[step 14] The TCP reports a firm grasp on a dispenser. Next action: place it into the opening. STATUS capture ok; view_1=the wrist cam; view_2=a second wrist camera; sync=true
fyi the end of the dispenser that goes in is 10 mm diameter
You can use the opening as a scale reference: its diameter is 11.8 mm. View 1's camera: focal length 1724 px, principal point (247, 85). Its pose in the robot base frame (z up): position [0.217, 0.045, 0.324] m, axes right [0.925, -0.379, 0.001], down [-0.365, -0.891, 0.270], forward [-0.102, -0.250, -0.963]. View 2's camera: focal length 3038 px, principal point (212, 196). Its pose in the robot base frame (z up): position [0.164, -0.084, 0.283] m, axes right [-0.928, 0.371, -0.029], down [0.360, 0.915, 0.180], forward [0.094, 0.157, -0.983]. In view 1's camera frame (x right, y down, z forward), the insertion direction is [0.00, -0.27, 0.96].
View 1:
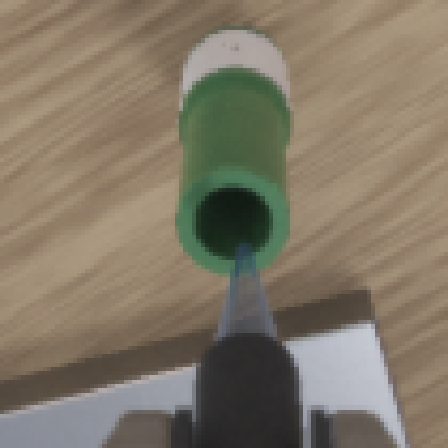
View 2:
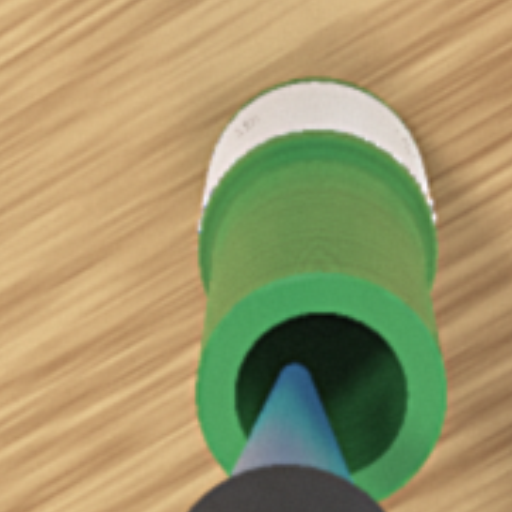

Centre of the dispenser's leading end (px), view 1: (245, 249)
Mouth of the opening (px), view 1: (233, 223)
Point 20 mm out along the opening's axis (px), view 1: (232, 273)
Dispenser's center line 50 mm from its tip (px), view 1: (247, 402)
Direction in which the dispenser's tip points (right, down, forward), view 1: [-0.01, -0.27, 0.96]
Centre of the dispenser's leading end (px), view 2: (294, 379)
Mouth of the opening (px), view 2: (321, 396)
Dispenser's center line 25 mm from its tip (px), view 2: (290, 482)
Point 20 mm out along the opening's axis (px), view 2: (323, 475)
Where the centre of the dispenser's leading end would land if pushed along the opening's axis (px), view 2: (295, 362)
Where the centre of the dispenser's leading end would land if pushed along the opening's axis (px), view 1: (245, 237)

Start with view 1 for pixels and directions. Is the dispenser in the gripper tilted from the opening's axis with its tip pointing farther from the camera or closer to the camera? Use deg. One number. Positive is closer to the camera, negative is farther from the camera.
0

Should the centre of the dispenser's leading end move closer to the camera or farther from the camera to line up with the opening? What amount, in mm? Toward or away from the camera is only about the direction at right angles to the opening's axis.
Closer, 2.3 mm

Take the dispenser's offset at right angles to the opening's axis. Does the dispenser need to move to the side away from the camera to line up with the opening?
No
